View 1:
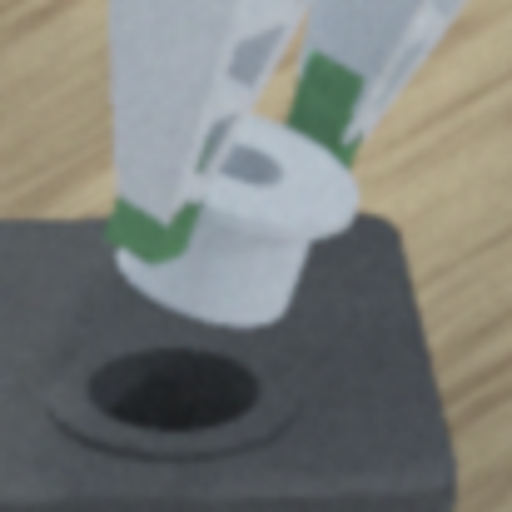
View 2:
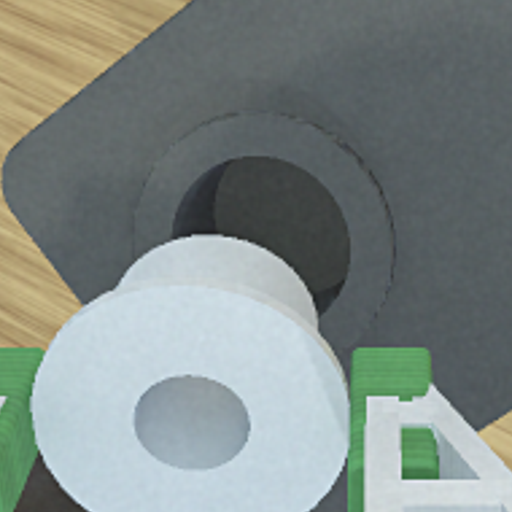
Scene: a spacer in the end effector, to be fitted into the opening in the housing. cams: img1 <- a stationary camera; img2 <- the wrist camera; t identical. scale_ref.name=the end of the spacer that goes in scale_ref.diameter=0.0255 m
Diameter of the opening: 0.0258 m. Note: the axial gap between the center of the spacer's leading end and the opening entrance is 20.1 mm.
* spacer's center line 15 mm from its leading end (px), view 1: (234, 188)
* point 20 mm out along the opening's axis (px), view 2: (217, 287)
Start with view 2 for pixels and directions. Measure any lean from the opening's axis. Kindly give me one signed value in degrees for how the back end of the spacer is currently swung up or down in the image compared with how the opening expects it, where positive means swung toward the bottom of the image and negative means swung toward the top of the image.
+14°
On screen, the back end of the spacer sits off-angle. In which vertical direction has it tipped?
Down
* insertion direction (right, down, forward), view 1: [0.03, 0.86, 0.50]
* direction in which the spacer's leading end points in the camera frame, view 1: [-0.26, 0.82, 0.51]
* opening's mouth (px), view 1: (173, 389)
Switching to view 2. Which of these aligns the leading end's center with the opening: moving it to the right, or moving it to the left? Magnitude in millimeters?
right, 0.4 mm
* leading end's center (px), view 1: (202, 277)
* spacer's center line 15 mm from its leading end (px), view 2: (197, 400)
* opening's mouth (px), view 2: (259, 246)
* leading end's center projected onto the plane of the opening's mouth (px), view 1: (200, 399)
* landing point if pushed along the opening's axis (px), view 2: (257, 281)
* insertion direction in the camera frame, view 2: [0.16, -0.17, 0.97]
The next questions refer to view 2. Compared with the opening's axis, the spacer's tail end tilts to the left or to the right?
right
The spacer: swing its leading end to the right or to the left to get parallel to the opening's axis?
right
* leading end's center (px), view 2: (214, 326)
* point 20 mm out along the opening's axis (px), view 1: (174, 268)
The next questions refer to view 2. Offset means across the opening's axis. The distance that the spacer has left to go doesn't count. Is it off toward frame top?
No
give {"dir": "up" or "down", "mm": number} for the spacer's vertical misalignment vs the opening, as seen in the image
{"dir": "down", "mm": 5.1}
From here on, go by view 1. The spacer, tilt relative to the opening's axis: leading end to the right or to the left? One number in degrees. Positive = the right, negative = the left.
-17
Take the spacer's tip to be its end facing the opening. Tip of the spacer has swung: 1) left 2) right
1
